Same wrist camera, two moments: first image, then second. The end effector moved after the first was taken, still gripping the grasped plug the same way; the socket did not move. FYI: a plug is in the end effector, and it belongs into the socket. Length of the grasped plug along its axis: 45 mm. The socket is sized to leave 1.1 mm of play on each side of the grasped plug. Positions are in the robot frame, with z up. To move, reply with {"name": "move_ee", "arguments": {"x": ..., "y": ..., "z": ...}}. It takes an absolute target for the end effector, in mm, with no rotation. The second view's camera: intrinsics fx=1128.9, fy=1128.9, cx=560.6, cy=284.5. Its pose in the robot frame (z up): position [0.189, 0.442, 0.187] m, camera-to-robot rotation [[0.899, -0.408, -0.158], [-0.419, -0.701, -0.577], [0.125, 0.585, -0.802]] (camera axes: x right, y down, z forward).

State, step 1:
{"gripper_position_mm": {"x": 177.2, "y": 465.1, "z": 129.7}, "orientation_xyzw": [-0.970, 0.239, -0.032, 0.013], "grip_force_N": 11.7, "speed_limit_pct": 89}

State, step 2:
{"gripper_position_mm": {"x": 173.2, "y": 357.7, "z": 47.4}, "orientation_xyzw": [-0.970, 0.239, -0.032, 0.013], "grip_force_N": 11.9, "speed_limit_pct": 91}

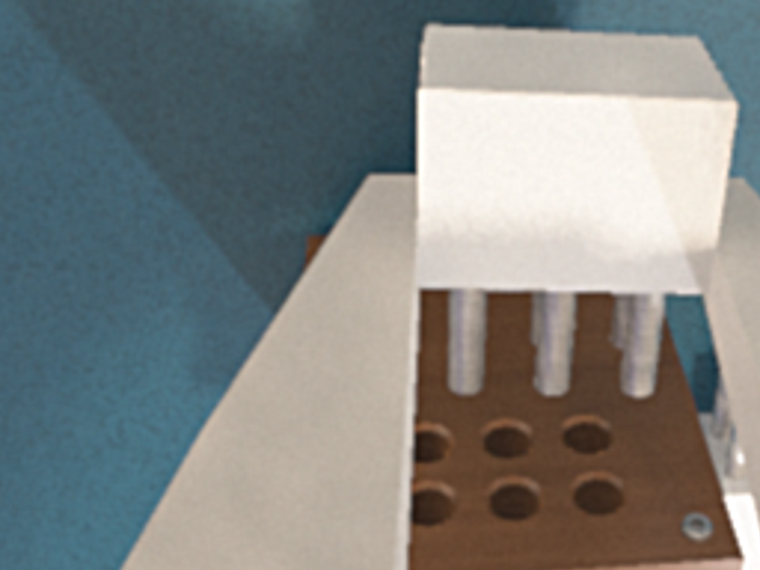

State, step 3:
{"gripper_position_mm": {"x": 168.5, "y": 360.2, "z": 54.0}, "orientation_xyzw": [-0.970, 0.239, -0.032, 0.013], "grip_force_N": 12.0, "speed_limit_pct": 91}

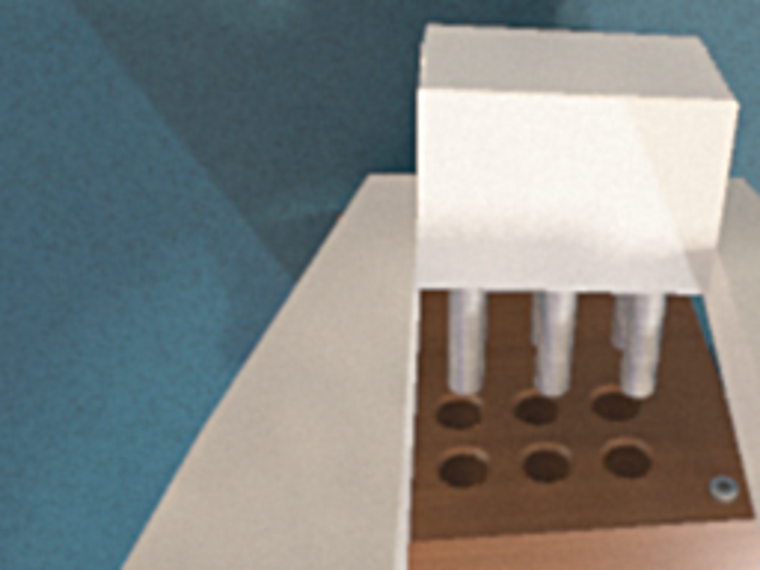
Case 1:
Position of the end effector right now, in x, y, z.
{"x": 168.5, "y": 360.2, "z": 54.0}
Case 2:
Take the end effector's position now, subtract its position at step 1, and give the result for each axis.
{"x": -8.7, "y": -104.9, "z": -75.7}
